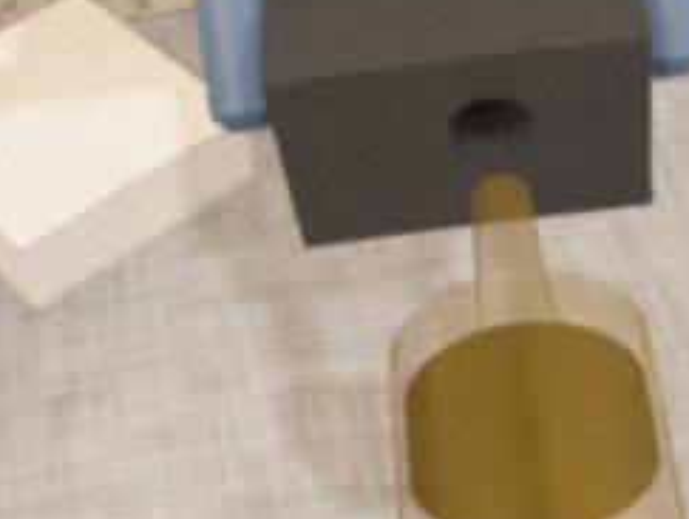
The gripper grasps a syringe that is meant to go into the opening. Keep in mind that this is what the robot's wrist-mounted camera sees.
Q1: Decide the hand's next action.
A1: It's lined up and straight, so slide it straight in.
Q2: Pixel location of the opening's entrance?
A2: x=490, y=130
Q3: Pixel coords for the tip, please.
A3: x=500, y=195
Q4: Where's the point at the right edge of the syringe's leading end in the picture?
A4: x=528, y=192
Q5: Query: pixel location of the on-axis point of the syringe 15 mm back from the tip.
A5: x=519, y=343
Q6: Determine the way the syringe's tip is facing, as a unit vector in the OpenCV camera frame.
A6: [-0.10, -0.85, 0.51]
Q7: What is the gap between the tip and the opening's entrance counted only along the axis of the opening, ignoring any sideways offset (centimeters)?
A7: 0.79 cm
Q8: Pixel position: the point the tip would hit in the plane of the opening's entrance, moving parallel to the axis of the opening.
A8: x=491, y=128
